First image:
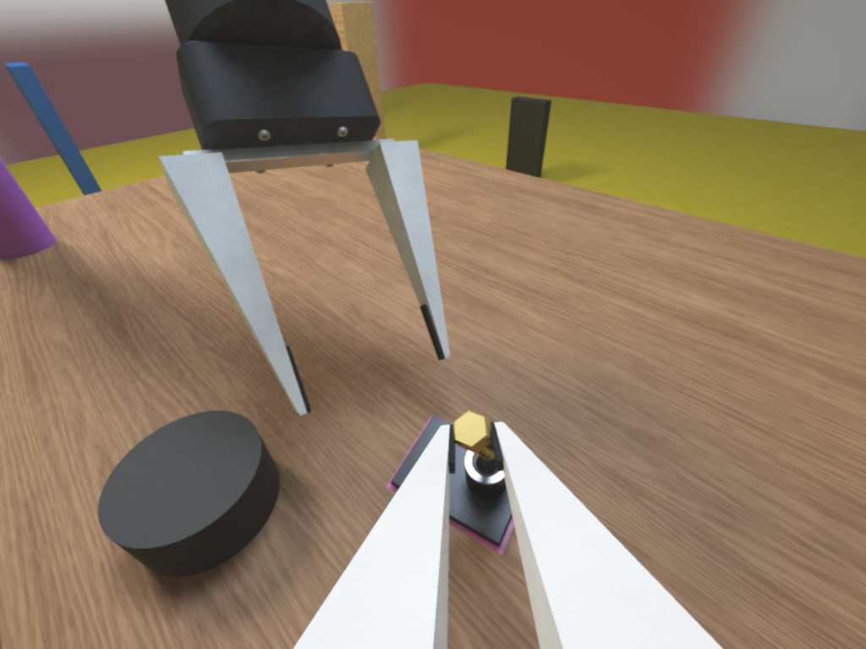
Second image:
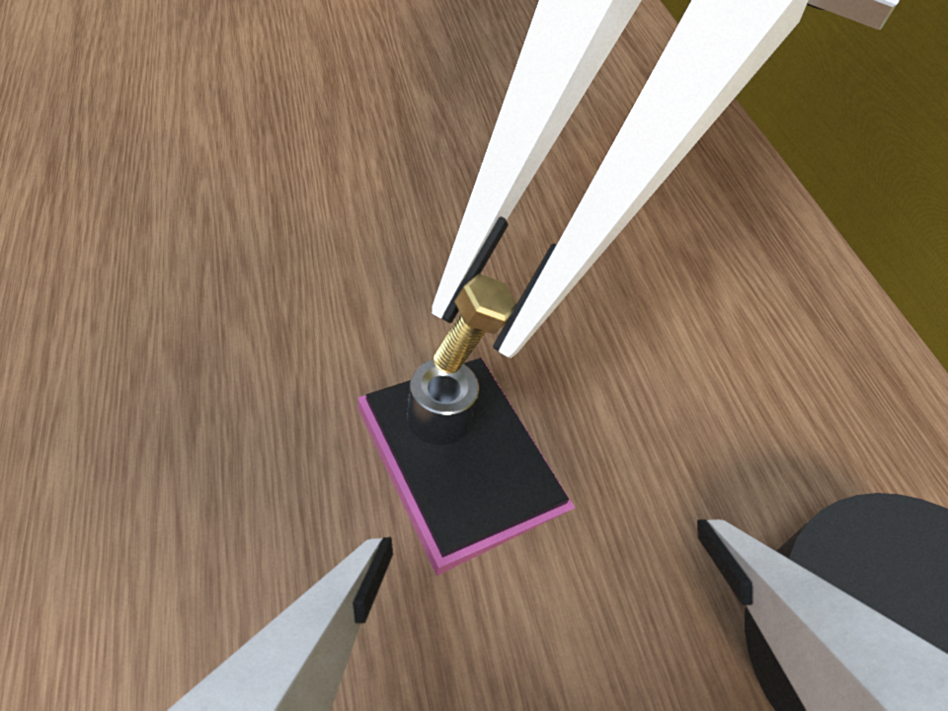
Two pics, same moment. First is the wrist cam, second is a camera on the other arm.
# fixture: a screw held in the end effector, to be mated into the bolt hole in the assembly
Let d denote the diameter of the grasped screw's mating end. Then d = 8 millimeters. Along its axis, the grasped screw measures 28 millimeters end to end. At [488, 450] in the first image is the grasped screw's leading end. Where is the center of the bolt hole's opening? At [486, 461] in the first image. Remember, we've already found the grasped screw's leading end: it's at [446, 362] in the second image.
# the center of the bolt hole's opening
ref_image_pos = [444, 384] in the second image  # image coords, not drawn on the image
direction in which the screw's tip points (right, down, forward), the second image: [-0.42, 0.57, 0.70]
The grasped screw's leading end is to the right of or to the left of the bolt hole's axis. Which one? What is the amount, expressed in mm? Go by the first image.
0.7 mm right
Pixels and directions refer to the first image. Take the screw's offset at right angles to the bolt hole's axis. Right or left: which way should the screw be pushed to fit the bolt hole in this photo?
It should be pushed to the left.
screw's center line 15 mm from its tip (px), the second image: [469, 328]
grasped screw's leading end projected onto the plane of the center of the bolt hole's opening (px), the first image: [488, 461]
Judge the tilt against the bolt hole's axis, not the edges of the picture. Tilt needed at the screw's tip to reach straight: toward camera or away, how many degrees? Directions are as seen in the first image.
Toward, 11.0°
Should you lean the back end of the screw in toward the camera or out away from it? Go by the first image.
away
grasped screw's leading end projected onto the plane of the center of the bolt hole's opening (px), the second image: [442, 383]
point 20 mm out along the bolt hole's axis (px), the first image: [486, 438]
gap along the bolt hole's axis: 9.6 mm
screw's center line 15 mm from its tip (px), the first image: [479, 439]
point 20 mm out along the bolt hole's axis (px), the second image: [452, 338]
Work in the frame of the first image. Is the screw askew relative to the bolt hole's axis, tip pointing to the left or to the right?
right
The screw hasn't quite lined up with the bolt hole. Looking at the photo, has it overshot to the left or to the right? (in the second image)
It has overshot to the left.
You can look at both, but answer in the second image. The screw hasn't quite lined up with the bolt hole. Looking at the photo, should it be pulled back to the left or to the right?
It should be pulled back to the right.
